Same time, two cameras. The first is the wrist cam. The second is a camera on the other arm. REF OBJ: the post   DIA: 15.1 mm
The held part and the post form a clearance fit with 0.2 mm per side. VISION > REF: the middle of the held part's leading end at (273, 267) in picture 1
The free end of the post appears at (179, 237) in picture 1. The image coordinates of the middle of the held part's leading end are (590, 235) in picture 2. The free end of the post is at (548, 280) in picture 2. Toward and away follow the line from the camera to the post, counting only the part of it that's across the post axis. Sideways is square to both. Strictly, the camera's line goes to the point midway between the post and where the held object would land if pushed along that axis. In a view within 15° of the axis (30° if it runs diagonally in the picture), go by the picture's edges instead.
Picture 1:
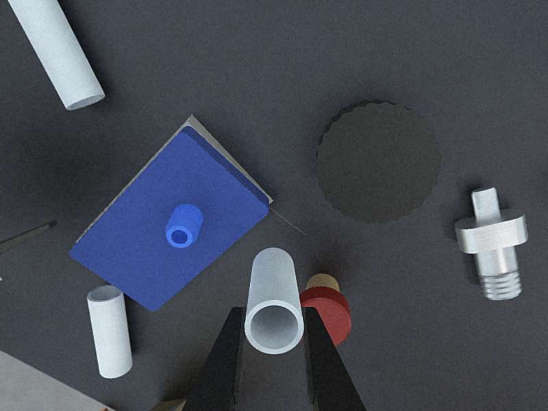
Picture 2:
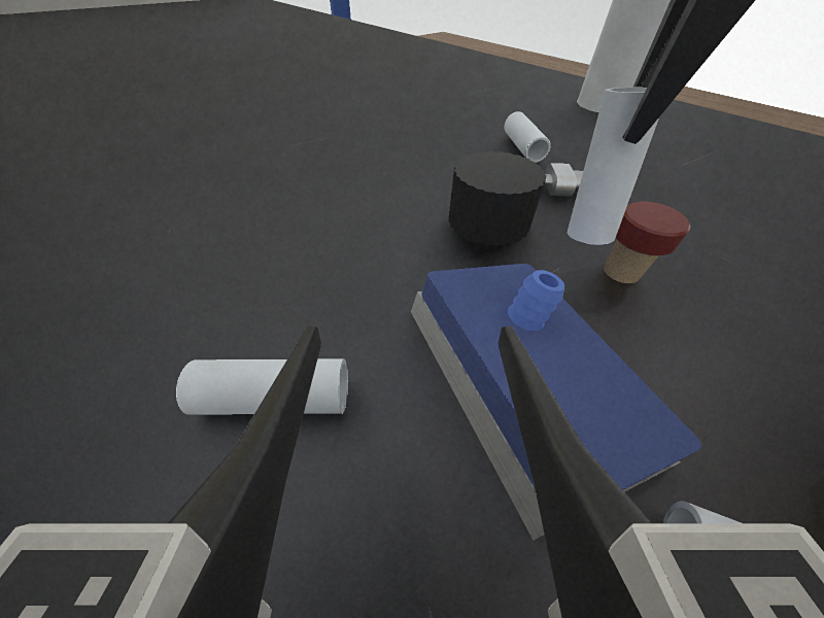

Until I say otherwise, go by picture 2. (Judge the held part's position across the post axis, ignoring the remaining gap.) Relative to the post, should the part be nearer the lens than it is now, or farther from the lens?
Nearer

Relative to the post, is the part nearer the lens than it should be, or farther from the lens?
Farther

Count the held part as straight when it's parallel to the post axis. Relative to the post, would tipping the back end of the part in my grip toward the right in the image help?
Yes

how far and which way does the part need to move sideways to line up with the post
4 mm left
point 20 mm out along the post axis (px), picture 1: (168, 263)
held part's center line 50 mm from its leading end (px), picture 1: (274, 322)
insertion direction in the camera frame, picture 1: [0.00, -0.45, 0.89]
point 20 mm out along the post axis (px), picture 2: (579, 231)
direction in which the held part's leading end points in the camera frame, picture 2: [0.04, 0.79, 0.61]
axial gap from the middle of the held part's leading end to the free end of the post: 4 mm
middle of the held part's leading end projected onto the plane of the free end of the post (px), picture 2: (585, 242)
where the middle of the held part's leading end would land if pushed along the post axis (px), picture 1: (273, 262)

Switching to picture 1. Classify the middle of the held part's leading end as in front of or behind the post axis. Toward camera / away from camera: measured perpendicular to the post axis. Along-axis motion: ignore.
behind

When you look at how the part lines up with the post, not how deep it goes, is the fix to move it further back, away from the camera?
No
